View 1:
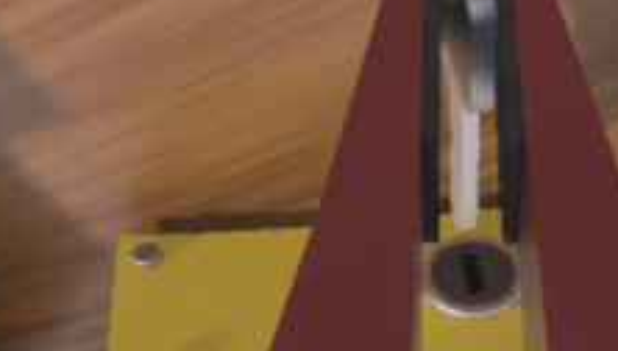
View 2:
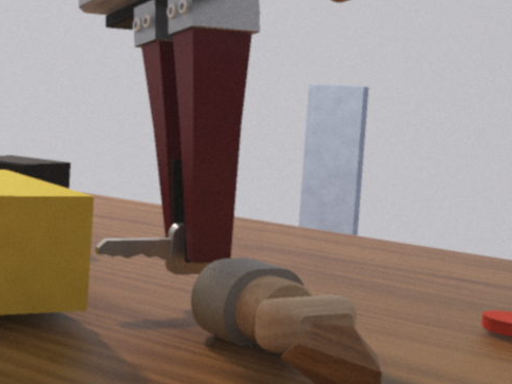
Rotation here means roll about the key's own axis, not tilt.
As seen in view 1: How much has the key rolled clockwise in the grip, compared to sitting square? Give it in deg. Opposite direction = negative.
-15
